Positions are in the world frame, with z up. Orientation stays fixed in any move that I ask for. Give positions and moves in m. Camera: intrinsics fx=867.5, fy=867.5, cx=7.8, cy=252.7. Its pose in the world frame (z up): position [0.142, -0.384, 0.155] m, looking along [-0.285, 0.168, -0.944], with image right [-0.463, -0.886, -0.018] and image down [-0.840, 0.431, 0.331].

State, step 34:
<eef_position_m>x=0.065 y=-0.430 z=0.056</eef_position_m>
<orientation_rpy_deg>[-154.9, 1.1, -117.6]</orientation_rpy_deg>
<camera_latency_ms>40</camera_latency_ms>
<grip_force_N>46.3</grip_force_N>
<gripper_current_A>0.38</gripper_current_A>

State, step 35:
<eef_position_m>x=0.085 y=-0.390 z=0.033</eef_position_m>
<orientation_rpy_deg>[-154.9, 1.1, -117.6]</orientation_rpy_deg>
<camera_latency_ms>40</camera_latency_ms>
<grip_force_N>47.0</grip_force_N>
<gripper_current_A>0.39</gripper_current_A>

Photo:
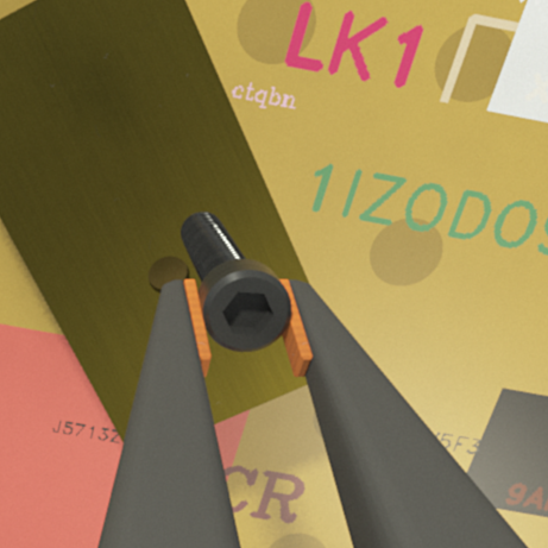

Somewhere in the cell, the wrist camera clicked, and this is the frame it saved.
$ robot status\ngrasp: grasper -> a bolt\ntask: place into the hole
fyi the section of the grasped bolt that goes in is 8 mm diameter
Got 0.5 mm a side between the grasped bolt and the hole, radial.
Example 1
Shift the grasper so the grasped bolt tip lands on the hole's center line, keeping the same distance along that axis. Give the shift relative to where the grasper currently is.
x=-0.014 y=0.009 z=0.000

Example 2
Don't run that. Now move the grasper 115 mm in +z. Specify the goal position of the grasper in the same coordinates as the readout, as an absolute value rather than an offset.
x=0.085 y=-0.390 z=0.148
